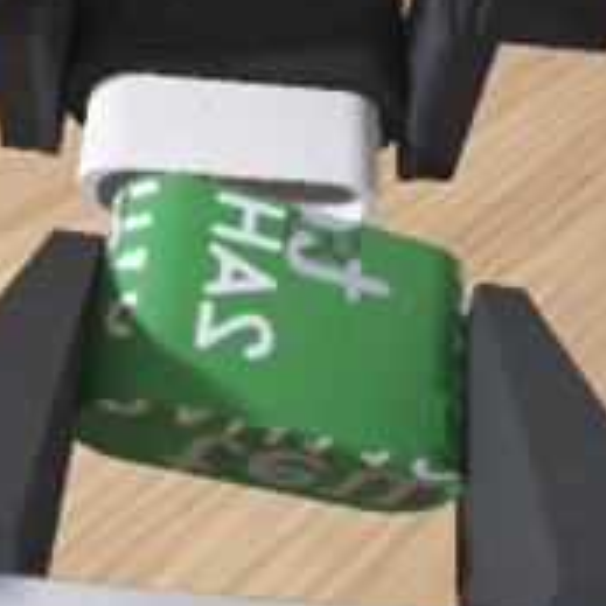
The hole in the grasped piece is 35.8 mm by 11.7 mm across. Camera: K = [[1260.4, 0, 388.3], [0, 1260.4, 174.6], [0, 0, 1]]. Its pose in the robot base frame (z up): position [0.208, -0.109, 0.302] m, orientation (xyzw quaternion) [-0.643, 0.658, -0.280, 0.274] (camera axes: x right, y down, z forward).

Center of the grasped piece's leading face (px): (293, 243)
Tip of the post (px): (231, 201)
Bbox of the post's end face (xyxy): [77, 165, 380, 234]
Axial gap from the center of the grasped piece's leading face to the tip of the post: 11.2 mm
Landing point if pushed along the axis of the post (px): (295, 159)

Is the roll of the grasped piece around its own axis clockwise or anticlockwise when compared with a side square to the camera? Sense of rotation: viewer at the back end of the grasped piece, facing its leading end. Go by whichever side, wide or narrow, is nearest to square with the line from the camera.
Clockwise

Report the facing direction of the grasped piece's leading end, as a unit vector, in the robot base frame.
[0.98, -0.06, 0.18]

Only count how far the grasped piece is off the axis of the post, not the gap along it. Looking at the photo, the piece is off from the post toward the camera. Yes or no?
Yes

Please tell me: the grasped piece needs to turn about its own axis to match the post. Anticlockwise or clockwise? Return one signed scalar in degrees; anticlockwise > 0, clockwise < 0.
16

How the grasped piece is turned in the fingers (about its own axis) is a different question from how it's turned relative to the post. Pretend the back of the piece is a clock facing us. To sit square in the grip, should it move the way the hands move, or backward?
It should move backward, 14°.

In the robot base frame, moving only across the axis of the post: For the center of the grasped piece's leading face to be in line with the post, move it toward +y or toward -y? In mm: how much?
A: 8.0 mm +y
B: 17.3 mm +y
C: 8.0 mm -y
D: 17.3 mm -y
A

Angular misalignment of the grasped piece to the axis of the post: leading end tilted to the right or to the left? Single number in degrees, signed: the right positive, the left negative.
3

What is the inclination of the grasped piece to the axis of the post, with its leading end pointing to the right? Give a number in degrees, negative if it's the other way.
3

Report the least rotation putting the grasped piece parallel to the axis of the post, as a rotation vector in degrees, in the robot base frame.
[-1, 0, 3]
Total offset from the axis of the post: 11.4 mm
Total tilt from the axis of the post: 3°
